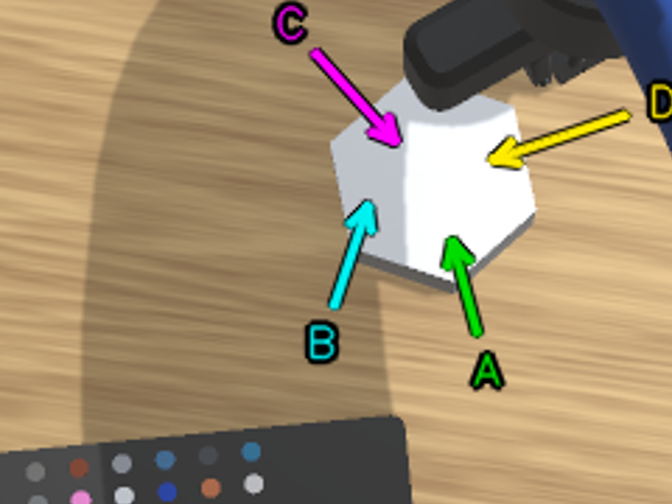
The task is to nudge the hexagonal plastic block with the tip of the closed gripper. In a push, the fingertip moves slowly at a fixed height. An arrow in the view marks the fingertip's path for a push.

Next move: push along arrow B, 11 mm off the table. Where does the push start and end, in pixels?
From (334, 305) to (368, 206)

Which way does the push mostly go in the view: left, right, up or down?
up

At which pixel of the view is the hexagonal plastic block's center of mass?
(432, 184)

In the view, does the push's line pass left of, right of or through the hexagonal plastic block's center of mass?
Left of it

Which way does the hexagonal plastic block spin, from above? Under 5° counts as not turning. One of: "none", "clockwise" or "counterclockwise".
clockwise
